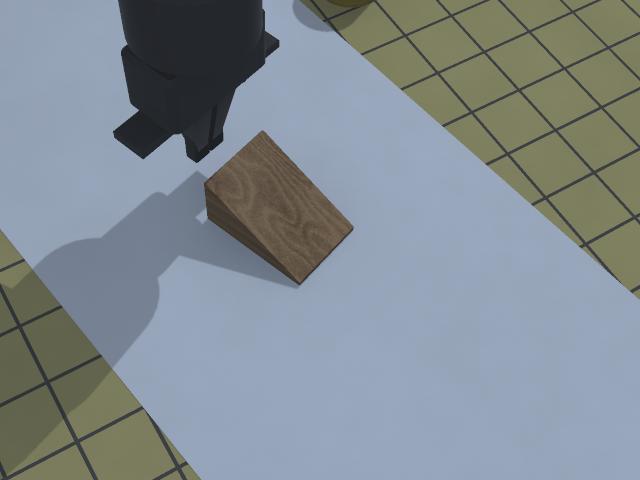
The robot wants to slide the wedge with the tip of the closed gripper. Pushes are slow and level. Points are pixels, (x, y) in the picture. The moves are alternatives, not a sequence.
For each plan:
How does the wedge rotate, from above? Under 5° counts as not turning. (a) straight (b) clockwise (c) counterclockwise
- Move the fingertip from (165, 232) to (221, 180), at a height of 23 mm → b
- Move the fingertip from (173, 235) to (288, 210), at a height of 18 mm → c
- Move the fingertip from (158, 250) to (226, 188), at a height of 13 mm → b
